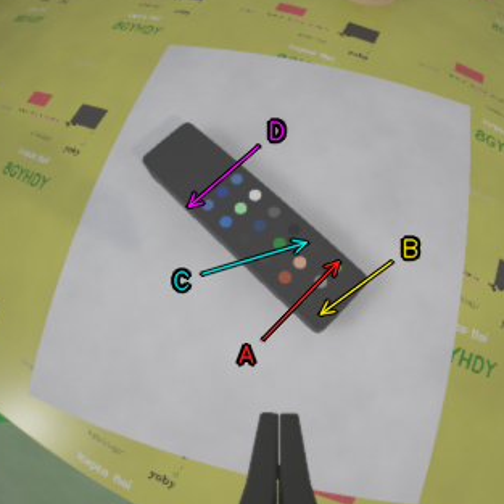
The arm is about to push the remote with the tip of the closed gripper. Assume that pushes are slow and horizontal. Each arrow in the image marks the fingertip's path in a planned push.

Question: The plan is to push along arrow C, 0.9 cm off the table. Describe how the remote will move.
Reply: It slides, and turns counterclockwise by about 30° (seen from above).
